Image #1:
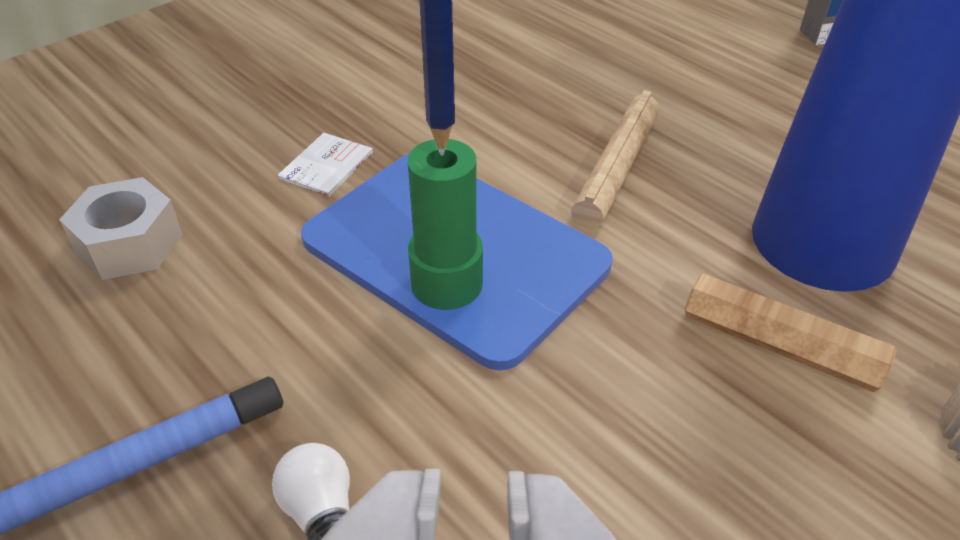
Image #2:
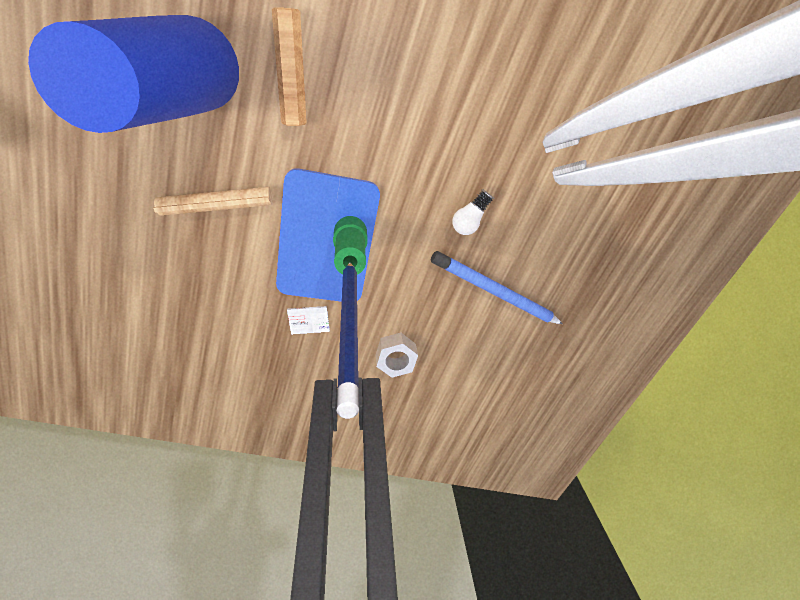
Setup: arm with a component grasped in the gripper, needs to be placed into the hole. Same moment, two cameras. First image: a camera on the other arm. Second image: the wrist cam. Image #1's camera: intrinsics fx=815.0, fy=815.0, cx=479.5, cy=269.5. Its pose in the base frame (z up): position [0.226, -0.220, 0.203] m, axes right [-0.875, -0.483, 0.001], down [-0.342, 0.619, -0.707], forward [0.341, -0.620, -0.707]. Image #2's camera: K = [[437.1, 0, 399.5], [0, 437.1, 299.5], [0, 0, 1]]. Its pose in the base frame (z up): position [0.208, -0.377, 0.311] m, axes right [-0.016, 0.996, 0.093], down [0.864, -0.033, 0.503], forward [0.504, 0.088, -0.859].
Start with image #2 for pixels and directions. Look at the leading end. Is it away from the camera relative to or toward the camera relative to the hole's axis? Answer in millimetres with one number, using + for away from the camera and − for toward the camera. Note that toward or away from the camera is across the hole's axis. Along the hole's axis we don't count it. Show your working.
Image #2: leading end at (350, 263), hole at (350, 262)
Image #1: leading end at (441, 154), hole at (441, 158)
Let g be the gap along the axis, d the offset away from image #2's camera, and s the offset to the right in image #2
s ≈ -0.1 mm
In image #2 it looks 0.7 mm out along the axis: 0.43 g + 0.9 d = 0.7
In image #1 it looks 1.3 mm out along the axis: 0.8 g + 0.35 d - 0.49 s = 1.3
Solving: g = 1.5 mm, d = 0.0 mm
Final answer: 0.0
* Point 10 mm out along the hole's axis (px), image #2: (350, 269)
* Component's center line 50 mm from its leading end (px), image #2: (349, 303)
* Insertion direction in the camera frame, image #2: [-0.09, -0.50, 0.86]
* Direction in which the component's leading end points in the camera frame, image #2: [-0.09, -0.50, 0.86]
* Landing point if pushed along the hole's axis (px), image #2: (350, 262)
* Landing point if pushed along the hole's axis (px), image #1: (442, 158)
